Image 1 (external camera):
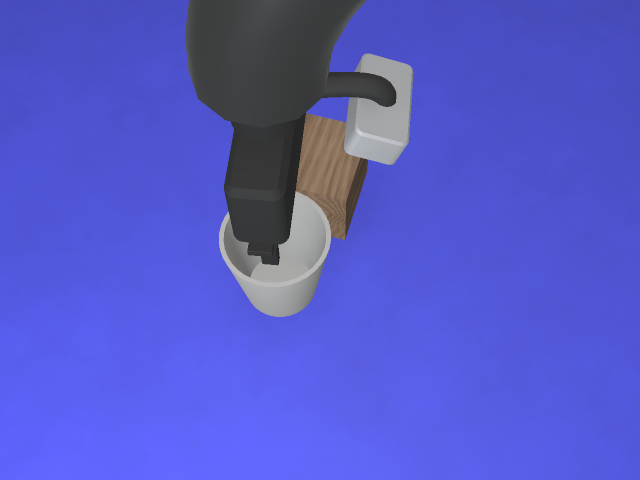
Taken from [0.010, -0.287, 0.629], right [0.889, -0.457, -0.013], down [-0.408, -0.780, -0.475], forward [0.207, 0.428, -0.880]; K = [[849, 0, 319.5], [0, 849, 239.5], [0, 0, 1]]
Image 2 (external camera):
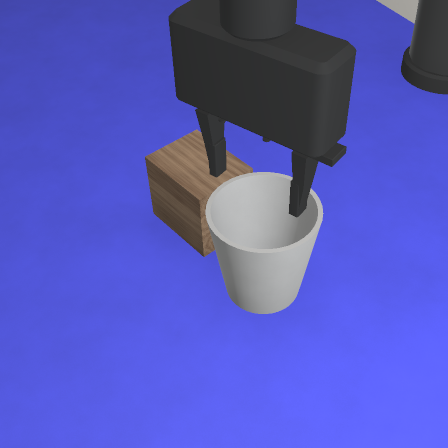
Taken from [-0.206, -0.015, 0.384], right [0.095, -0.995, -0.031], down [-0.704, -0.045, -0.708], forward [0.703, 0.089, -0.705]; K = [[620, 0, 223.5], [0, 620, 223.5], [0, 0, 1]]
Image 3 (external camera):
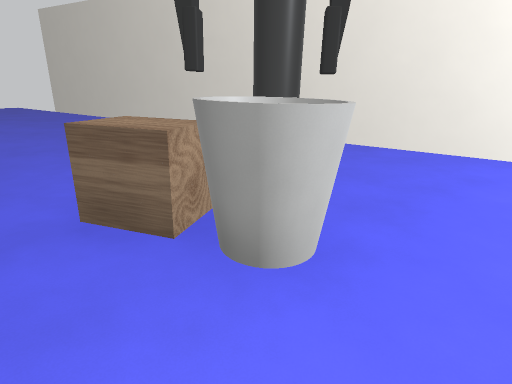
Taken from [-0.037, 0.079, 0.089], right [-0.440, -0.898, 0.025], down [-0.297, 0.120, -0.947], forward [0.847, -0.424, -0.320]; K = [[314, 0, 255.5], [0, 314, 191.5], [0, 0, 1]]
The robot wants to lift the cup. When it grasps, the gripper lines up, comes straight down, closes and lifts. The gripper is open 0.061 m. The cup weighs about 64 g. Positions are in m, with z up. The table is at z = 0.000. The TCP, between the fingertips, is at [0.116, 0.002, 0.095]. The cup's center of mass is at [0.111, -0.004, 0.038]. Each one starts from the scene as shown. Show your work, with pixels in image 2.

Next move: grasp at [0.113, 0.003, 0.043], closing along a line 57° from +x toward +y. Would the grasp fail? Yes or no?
Open fingertips: [223, 227] and [289, 263]
Their height above the table: 0.043 m
Way in: a finger hits the cup at [216, 193].
Answer: Yes

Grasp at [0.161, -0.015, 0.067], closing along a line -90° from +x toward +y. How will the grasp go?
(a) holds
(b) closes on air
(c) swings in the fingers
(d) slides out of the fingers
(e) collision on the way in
Open fingertips: [242, 178] and [321, 182]
Their height above the table: 0.067 m
Way in: clear.
Between the pads: nothing. They close 0.005 m to the side of it.
Answer: b
